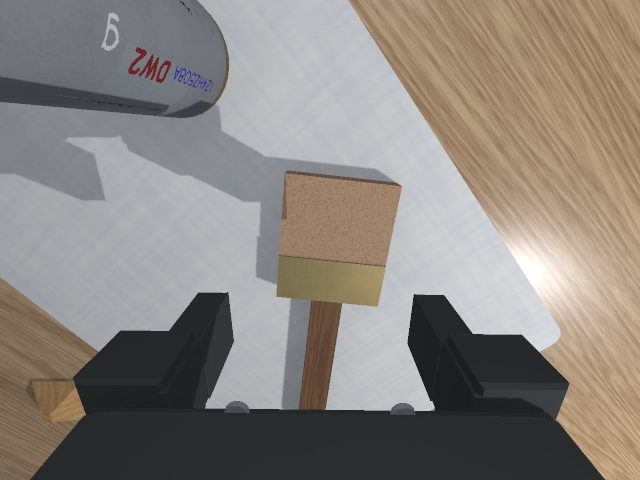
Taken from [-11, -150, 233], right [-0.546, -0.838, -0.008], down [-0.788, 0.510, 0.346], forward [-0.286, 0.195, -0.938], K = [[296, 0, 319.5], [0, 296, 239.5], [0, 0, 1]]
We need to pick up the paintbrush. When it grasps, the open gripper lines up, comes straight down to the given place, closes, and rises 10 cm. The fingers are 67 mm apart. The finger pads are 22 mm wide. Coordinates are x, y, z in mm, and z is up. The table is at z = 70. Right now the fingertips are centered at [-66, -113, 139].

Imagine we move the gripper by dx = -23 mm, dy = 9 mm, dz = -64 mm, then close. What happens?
It's held firmly, and lifts cleanly.

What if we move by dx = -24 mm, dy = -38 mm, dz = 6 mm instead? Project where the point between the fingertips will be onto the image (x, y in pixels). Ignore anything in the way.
[447, 327]

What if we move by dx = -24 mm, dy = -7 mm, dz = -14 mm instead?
[363, 332]

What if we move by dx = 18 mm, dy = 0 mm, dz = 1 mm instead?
[292, 283]

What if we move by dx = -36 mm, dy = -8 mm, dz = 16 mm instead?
[394, 408]

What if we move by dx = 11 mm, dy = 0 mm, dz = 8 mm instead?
[303, 310]

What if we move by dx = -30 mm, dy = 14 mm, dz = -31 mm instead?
[329, 335]

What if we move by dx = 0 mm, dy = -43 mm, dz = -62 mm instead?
[388, 214]
